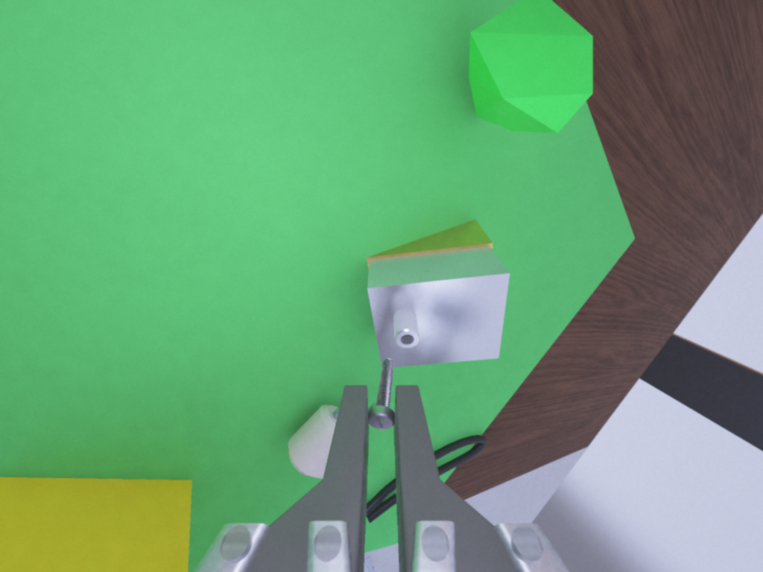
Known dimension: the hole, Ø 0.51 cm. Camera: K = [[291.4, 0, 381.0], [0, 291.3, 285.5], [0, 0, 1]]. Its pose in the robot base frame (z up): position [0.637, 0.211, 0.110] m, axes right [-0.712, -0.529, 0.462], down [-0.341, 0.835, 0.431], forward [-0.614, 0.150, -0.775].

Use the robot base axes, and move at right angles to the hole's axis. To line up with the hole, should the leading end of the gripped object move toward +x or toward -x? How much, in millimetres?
-x, 5.0 mm
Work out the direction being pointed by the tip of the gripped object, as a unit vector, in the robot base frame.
[-0.41, -0.40, -0.82]
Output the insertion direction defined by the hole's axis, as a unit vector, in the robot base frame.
[-0.33, -0.33, -0.89]
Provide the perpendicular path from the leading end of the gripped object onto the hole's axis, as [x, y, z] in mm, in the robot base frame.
[-5.0, -3.8, 3.3]
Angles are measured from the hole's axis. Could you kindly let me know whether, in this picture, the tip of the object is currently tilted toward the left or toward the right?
The tip is tilted toward the right.
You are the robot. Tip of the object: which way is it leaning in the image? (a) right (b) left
a
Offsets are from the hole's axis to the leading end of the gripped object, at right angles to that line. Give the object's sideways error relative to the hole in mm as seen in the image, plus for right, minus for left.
-7.1 mm
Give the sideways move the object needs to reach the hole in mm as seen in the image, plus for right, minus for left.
+7.1 mm
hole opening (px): (407,339)
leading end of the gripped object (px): (388,362)
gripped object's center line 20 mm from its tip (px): (381,416)
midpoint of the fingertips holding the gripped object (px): (381,409)
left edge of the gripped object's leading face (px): (382,361)
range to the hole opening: 11.0 cm
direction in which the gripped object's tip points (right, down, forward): [0.12, -0.55, 0.83]
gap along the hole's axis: 10.9 mm
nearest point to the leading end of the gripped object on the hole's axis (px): (409,362)
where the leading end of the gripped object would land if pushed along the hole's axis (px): (388,339)
